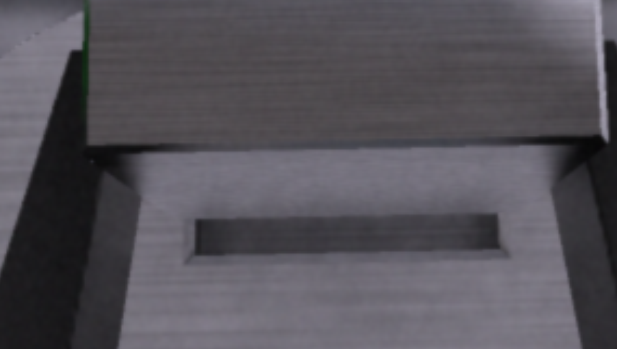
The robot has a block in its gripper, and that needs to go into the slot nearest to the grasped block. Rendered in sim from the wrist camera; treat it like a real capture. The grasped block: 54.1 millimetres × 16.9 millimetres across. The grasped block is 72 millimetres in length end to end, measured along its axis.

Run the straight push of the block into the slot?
Yes. It's lined up and straight, so guide it straight in.
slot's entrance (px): (346, 196)
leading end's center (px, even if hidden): (346, 163)
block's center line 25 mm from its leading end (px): (345, 138)
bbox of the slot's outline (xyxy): [193, 138, 500, 255]
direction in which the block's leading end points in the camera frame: [-0.01, 0.18, 0.98]
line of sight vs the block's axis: 7.9°
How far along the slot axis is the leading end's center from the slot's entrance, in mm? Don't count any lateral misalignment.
Can't tell exactly from nearly end-on: about 22 to 48 mm. A look from the side would settle it.
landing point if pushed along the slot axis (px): (346, 192)
